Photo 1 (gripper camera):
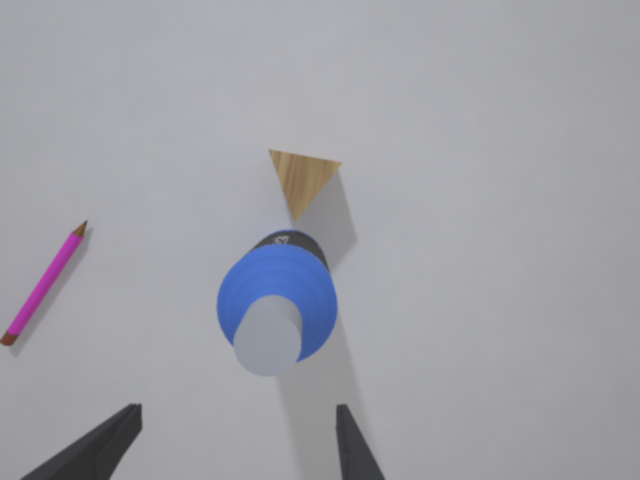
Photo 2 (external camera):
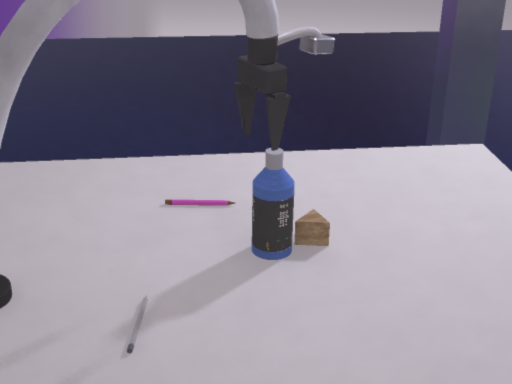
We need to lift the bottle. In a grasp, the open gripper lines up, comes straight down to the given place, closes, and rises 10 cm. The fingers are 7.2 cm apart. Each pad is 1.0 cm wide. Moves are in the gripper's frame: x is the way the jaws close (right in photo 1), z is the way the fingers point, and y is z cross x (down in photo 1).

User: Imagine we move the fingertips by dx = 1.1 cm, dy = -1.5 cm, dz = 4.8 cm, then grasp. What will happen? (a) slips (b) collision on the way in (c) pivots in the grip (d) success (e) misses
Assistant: d

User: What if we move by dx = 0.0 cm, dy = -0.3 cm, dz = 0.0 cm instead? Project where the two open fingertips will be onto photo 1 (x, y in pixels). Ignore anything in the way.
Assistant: (142, 408) and (336, 409)

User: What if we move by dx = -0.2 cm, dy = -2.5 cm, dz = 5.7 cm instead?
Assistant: (184, 307) and (324, 309)

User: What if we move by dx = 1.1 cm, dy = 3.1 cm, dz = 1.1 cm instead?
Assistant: (182, 473) and (357, 472)

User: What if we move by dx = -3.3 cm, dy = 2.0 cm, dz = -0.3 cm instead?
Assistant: (50, 471) and (247, 471)
